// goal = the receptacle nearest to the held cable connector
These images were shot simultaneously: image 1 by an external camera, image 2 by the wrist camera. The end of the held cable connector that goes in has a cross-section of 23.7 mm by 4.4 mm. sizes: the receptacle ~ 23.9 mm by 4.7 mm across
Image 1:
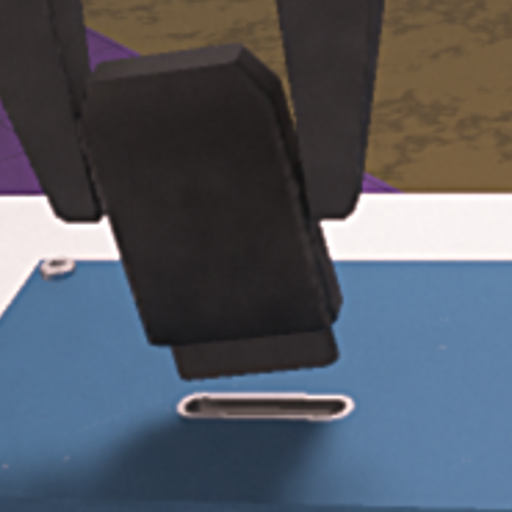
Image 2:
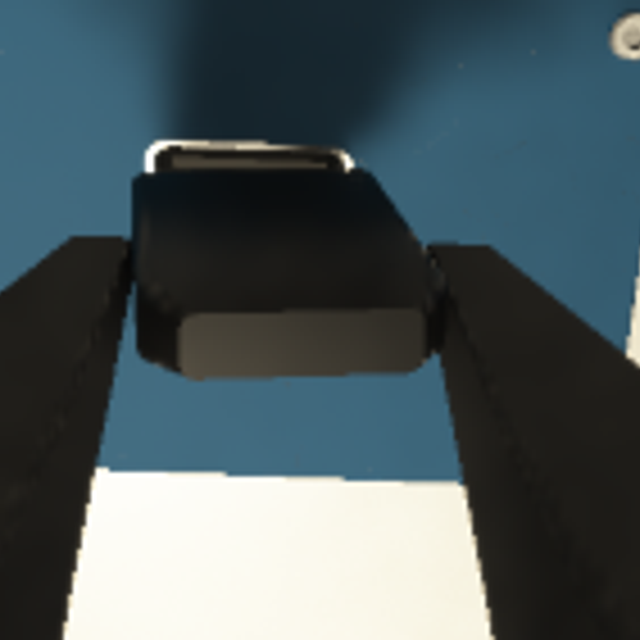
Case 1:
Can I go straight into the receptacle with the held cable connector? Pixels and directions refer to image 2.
Not yet. Tilt the held cable connector's back end 6 degrees left and 5 degrees farther from the camera, pivoting on its tip. Then slide it straight in.
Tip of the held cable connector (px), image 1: (259, 366)
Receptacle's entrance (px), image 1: (264, 406)
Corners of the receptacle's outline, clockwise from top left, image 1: (189, 396), (349, 398), (342, 416), (180, 414)
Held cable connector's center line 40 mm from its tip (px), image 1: (183, 119)
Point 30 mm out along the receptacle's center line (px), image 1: (238, 217)
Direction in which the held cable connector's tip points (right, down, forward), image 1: [0.22, 0.88, 0.43]
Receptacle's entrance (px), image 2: (249, 167)
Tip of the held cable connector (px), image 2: (247, 185)
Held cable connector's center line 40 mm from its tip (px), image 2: (290, 307)
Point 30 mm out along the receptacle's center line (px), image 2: (242, 265)
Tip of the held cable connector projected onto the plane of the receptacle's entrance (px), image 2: (249, 167)
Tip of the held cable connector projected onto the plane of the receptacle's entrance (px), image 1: (265, 406)
